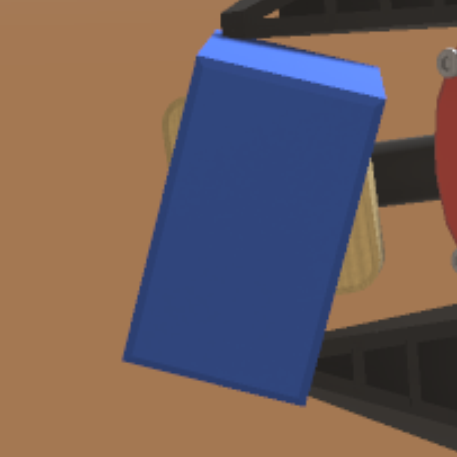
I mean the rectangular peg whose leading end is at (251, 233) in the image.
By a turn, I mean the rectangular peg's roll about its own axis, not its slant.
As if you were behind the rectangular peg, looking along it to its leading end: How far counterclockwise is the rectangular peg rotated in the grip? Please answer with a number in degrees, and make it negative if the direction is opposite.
+19

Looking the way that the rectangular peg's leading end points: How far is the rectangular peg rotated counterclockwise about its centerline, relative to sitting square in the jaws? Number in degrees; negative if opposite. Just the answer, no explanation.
+19

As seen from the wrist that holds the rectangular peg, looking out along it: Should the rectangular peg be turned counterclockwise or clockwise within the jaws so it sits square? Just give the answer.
Clockwise
